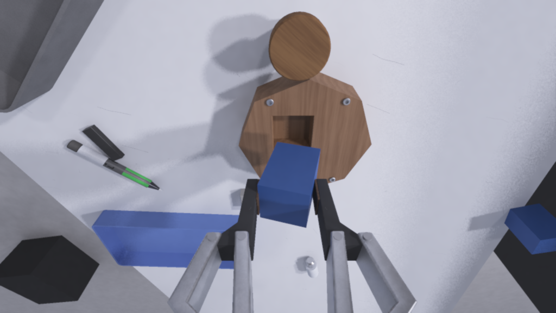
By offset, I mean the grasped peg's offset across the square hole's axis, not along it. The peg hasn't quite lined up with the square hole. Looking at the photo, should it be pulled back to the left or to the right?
It should be pulled back to the left.
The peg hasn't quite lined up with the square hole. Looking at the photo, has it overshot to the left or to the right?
It has overshot to the right.
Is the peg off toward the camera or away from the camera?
away from the camera
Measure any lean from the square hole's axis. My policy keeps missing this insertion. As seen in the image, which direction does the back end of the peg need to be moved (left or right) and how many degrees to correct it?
Right, 15 degrees
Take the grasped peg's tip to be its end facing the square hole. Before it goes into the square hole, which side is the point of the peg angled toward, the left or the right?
It's angled toward the right.
